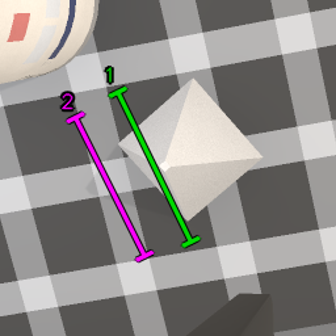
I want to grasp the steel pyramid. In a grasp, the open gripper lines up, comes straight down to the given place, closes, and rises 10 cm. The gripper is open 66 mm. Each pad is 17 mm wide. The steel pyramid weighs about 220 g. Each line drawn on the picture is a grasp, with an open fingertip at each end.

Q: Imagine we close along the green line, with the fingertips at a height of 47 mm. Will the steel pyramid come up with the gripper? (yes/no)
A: no
